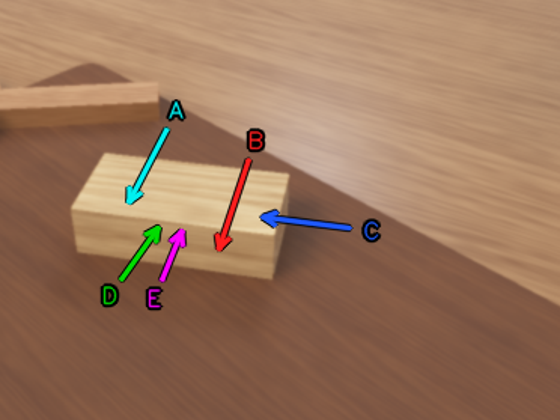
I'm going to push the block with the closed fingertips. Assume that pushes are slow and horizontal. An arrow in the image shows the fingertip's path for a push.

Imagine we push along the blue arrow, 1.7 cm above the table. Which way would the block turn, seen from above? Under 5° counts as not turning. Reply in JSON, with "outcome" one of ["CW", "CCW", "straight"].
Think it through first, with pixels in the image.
The push goes from [349, 228] to [263, 217].
In the image, it goes mostly left.
The center of mass is at [183, 212]. Projected to the push's height, it's at [183, 207].
The push's line passes through the center of mass.
Pushing left, through the center of mass, slides it with almost no turn.
Answer: {"outcome": "straight"}
